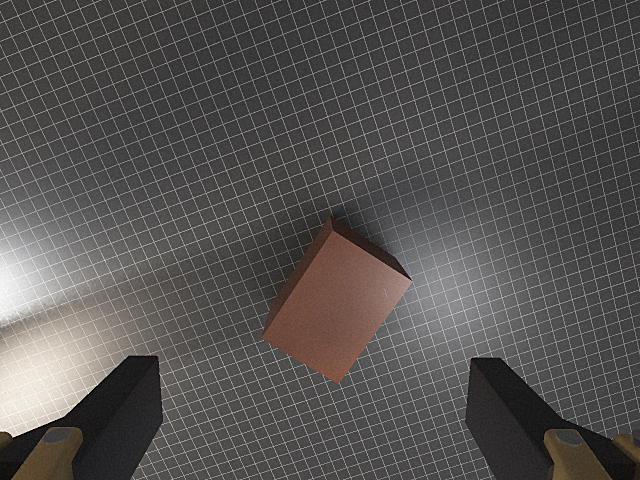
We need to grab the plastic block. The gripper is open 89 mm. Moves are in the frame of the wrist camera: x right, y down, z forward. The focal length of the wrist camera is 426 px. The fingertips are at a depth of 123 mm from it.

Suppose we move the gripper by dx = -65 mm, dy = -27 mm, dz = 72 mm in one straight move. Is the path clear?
Yes
